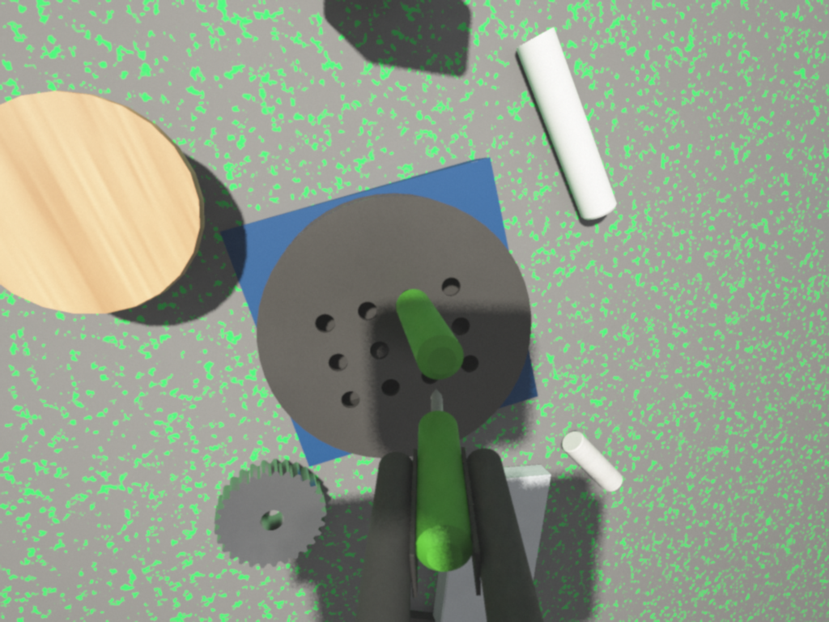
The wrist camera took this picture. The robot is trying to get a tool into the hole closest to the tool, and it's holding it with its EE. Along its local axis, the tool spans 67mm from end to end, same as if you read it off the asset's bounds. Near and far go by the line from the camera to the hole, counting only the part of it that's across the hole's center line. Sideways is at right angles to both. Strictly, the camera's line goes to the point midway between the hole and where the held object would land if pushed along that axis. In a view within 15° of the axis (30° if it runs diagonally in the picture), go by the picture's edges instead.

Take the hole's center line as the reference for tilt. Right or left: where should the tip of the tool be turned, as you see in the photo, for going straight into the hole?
left

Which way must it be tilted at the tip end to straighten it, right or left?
left

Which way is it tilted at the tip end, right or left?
right

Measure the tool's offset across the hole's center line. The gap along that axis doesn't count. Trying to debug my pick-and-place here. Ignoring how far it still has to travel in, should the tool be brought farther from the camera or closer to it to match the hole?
Farther
